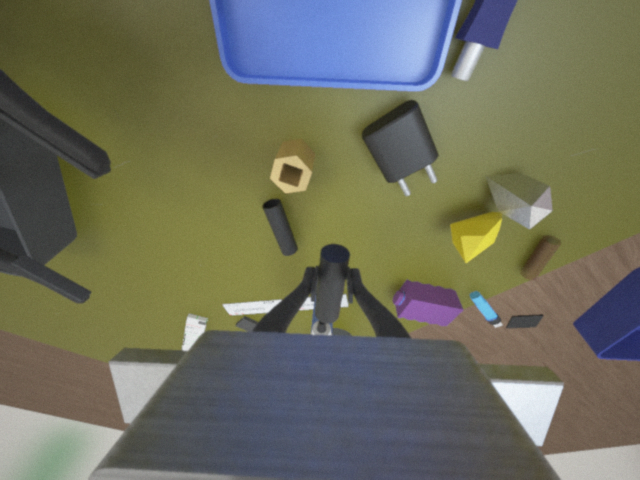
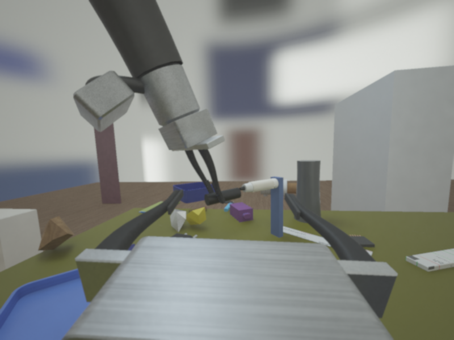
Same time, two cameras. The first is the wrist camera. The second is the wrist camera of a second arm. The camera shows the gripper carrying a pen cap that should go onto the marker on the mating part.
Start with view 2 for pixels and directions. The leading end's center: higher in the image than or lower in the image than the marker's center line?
lower
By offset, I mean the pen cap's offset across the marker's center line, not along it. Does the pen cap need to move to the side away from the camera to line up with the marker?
No
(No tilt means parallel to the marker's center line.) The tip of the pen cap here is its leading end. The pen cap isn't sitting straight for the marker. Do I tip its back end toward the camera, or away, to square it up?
Toward
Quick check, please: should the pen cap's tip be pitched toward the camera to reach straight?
No
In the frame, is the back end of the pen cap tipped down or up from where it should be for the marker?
down
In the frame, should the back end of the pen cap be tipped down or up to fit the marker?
up
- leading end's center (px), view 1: (327, 313)
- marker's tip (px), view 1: (321, 321)
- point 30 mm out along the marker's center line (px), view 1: (323, 290)
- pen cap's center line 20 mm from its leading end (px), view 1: (329, 291)
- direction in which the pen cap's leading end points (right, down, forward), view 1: [-0.08, 0.79, 0.61]
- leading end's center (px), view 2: (238, 192)
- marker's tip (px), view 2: (239, 188)
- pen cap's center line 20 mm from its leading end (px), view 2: (226, 195)
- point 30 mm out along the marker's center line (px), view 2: (221, 191)
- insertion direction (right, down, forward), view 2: [0.84, -0.09, 0.53]
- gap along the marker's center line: 1 mm
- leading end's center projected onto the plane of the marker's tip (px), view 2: (238, 192)
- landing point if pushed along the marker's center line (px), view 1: (326, 313)
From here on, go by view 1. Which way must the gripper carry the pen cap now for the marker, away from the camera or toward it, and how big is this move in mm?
Toward the camera, 6 mm.
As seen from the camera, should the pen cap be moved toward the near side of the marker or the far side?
near
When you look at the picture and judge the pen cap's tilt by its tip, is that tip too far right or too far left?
The tip is too far left.
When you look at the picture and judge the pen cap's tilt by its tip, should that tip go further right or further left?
The tip should go further right.
